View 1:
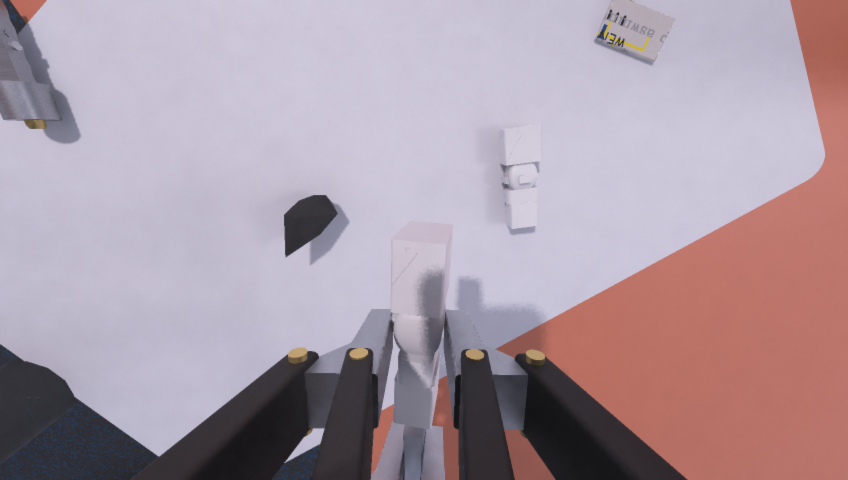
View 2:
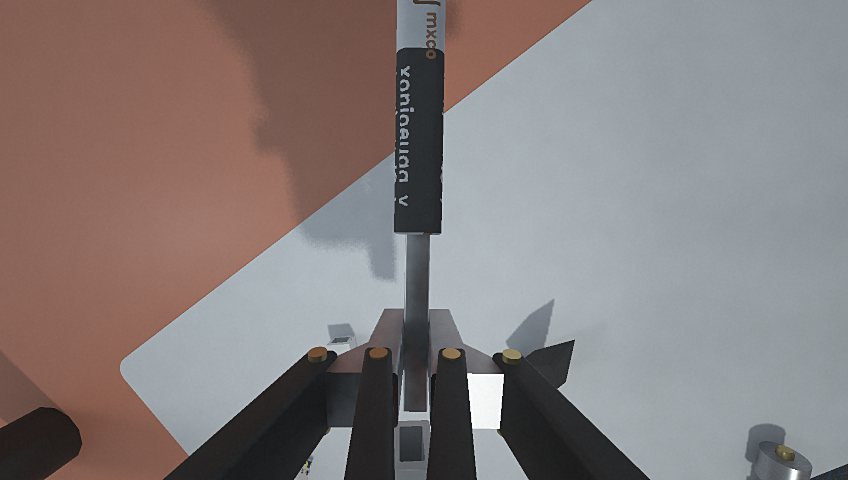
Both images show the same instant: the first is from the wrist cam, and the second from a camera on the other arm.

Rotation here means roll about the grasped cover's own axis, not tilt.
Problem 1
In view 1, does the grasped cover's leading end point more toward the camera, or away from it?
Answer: away
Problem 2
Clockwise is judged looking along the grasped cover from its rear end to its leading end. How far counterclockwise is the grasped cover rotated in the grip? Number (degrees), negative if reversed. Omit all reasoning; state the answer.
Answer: -10
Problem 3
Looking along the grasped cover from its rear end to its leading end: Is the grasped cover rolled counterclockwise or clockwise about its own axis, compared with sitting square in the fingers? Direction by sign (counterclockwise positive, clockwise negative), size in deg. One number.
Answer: -10
